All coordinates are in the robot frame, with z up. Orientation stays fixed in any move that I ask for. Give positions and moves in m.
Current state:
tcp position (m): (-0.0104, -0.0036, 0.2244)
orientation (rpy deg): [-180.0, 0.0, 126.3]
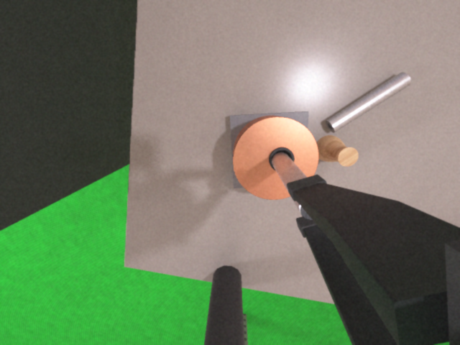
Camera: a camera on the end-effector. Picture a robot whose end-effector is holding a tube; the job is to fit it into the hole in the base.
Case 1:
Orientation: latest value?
[-180.0, 0.0, 126.3]
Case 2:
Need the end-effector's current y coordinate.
-0.0036
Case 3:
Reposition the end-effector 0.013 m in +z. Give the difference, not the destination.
(0.0000, 0.0000, 0.0130)
